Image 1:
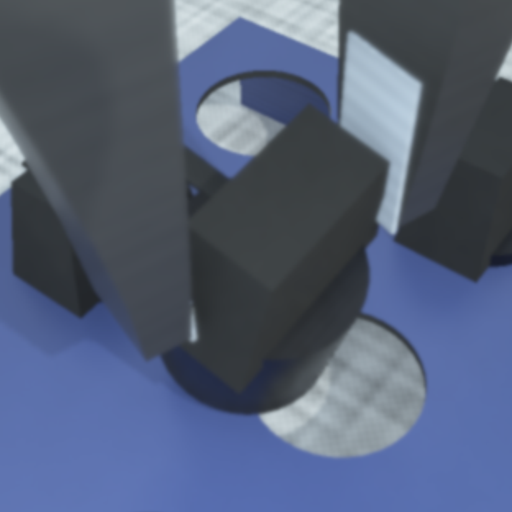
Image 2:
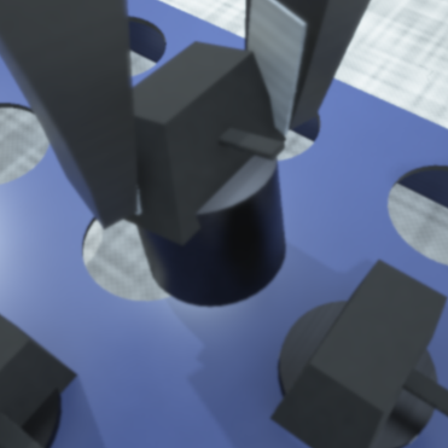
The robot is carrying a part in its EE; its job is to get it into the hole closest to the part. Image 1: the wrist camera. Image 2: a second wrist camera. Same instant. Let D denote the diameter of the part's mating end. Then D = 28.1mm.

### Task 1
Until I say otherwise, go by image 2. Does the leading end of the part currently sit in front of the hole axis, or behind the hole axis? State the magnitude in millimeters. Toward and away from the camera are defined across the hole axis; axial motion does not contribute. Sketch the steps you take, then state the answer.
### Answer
Image 2: bottom at (217, 256), hole at (147, 242)
Image 1: bottom at (243, 334), hole at (336, 377)
Let g be the gap along the axis, d the offset away from image 2's camera, and s the offset to the right in image 2
s ≈ 14.7 mm
In image 2 it looks -4.5 mm out along the axis: 0.55 g + 0.83 d - 0.08 s = -4.5
In image 1 it looks 5.1 mm out along the axis: 0.56 g - 0.82 d - 0.16 s = 5.1
Solving: g = 3.8 mm, d = -6.5 mm
Final answer: In front, 6.5 mm

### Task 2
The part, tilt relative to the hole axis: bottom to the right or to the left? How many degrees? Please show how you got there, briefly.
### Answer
Bottom at (217, 256)
30 mm back along its center line: (192, 135)
If it were straight, that would be at (222, 159)
The difference has a component of 27.7 px to the left
At about 5.91 px/mm, that's 27.7 / 5.91 = 4.7 mm
Its top leans asin(4.7 / 30) = 9° that way, so its bottom points to the right
Final answer: Right, 9°

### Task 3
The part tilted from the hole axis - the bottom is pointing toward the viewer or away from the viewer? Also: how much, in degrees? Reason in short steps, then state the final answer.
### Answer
If it were straight, the part would be seen about 32° from end-on
It's seen about 45° from end-on
Its top leans 45 - 32 = 13° away from the viewer, so its bottom points toward the viewer
Final answer: Toward, 13°
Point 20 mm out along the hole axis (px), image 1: (346, 298)
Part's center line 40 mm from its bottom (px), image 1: (290, 197)
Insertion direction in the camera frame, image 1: [0.02, 0.60, 0.80]
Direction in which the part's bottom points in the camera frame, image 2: [0.18, 0.75, 0.63]
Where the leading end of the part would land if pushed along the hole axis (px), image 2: (217, 265)
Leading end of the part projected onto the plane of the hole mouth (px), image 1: (243, 348)

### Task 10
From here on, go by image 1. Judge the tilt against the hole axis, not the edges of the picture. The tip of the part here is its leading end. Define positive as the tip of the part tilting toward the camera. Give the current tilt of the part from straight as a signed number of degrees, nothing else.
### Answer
-12

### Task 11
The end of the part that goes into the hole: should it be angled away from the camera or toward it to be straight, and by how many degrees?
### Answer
Toward the camera, 12°

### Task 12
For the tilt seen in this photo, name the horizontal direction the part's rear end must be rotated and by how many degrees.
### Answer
Left, 10°

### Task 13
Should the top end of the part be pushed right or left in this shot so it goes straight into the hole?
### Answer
Left.
